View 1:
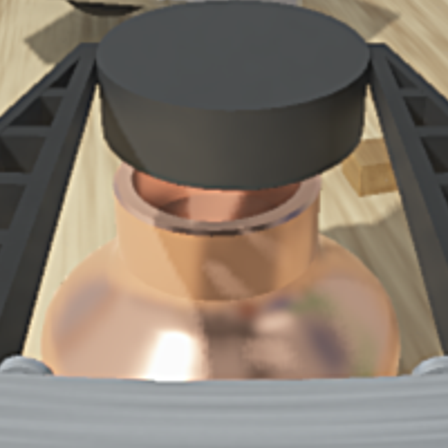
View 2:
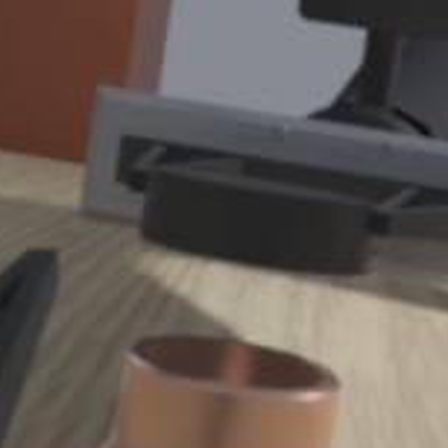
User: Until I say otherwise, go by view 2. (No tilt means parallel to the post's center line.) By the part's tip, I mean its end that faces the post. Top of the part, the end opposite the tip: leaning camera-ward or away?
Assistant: Away

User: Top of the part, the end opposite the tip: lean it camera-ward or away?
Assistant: Camera-ward

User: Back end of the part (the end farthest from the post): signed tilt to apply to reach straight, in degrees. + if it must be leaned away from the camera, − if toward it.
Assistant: -1.7°

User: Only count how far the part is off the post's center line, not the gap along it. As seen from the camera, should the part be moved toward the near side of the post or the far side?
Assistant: near

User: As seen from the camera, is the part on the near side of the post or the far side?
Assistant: far
